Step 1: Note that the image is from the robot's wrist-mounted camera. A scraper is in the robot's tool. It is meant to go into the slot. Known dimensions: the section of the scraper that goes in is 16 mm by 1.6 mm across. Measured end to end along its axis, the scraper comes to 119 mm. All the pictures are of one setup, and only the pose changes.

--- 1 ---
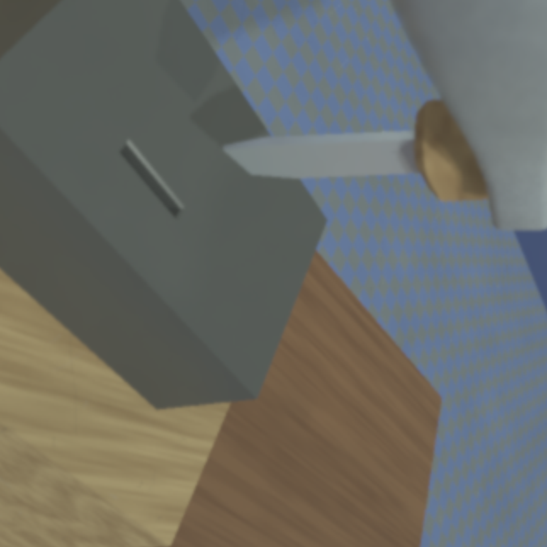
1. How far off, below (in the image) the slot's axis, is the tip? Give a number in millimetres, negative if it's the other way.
-1
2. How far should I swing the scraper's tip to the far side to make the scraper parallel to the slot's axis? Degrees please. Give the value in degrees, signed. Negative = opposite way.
11.0
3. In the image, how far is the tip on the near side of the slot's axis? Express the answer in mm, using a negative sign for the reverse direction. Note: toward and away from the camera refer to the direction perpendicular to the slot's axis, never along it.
-2
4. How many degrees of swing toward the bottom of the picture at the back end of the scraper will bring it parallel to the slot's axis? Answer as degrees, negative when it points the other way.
-8.1

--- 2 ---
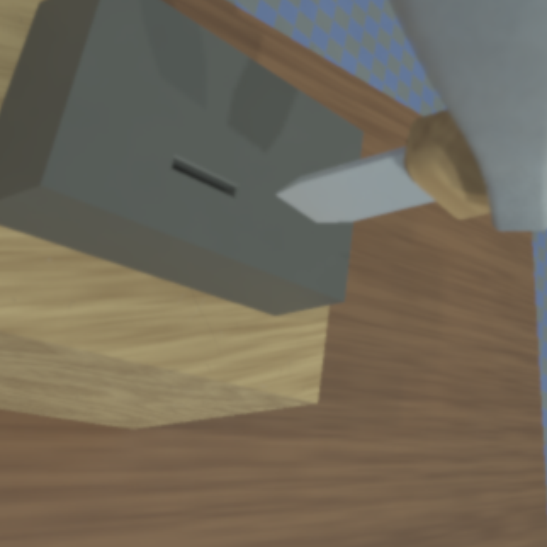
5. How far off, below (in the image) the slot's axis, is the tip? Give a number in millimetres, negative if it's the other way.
12
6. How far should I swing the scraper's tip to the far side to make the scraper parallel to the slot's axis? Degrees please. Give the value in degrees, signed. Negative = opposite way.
0.0
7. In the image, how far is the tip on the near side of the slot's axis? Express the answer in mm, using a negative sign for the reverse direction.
5
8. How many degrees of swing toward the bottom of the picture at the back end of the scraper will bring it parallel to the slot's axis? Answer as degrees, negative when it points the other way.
-0.4

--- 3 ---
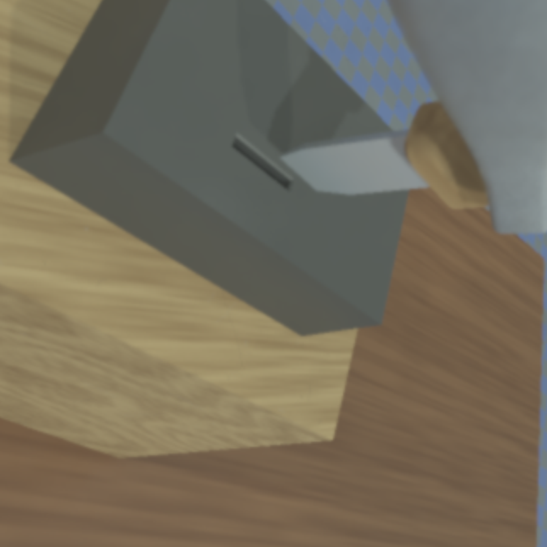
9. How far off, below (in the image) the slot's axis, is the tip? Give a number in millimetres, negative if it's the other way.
4
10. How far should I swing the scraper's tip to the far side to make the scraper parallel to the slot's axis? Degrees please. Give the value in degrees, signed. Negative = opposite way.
-4.9
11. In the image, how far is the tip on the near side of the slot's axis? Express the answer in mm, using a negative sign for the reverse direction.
-1
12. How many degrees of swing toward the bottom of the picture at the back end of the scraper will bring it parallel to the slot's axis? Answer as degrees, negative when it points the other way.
-5.4

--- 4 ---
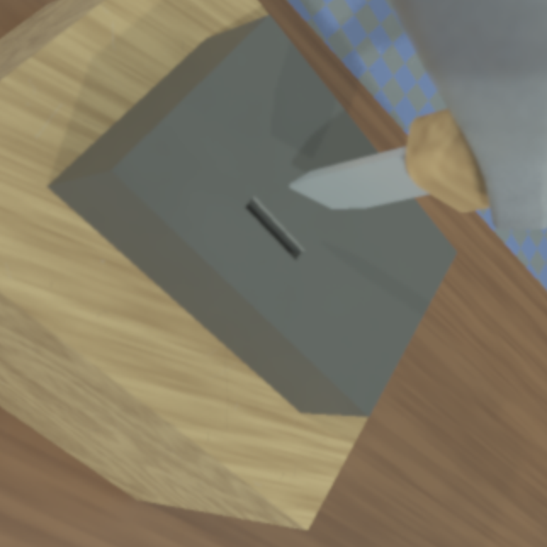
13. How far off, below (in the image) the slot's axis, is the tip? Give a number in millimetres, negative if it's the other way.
-6
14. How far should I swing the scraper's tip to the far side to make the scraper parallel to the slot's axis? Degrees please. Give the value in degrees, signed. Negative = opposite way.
3.5
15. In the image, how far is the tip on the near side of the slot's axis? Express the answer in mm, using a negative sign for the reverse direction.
-1
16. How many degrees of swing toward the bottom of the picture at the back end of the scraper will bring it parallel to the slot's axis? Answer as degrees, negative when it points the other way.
2.8

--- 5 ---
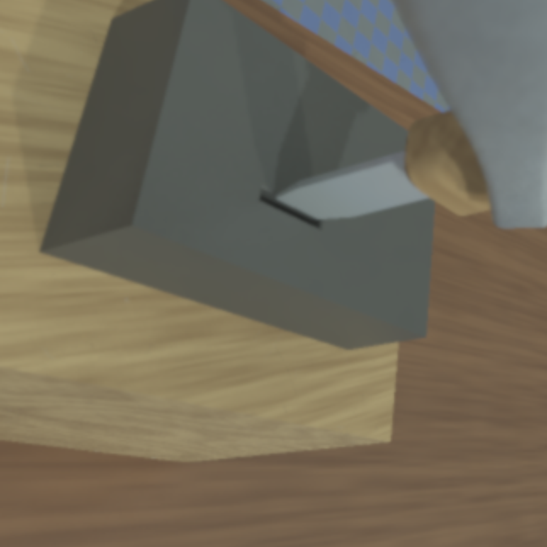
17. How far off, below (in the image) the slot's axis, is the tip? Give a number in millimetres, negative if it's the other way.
0
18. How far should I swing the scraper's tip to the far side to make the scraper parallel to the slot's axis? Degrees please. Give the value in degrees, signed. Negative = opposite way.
0.0
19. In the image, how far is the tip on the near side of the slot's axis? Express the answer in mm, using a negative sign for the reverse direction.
0
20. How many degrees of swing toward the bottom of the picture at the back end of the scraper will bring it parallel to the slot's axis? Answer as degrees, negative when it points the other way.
0.0

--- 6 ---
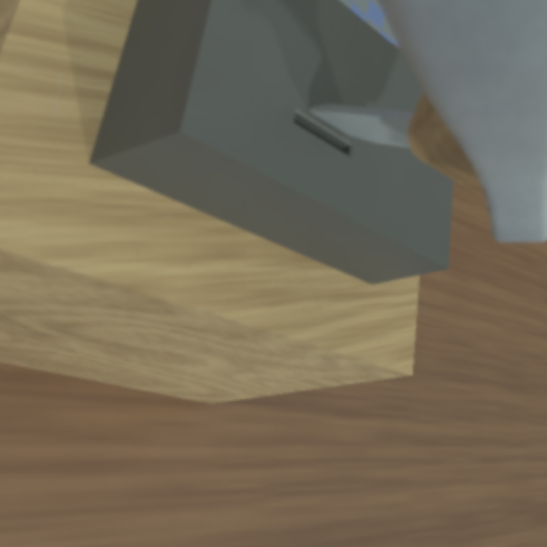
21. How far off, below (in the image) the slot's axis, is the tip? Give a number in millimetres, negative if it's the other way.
-2
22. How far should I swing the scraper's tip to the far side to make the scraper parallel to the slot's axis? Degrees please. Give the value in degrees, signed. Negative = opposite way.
-15.6
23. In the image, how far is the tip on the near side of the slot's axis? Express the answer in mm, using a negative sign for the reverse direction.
-2
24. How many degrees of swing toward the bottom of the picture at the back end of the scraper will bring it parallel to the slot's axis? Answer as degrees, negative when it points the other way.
-15.5

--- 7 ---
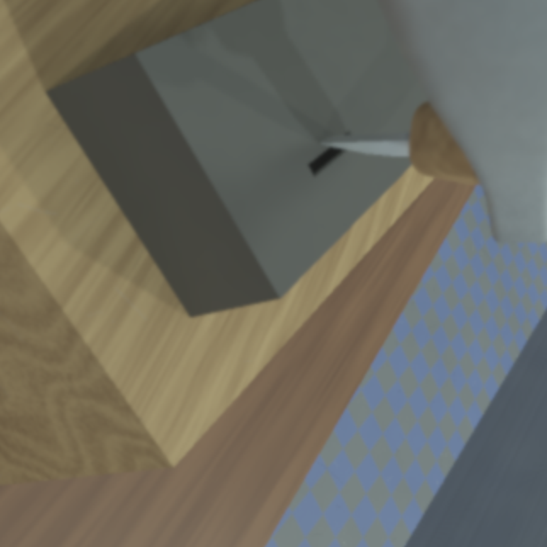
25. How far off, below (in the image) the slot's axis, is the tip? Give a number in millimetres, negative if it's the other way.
-1
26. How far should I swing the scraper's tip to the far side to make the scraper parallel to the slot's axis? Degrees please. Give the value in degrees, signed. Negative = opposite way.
-18.3
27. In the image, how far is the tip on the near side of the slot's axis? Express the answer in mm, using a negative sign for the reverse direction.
-2
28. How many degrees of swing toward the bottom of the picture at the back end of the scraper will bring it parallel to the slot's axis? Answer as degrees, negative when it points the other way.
-8.9

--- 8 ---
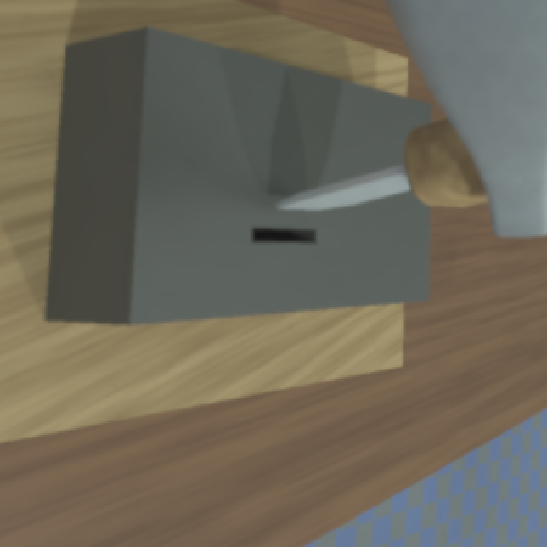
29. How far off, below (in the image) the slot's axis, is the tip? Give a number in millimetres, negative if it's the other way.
-6
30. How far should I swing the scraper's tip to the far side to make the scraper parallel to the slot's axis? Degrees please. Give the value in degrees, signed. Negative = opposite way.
3.0
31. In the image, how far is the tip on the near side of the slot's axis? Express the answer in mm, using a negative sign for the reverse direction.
-1
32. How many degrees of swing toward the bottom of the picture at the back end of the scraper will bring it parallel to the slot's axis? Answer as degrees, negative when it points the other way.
9.4
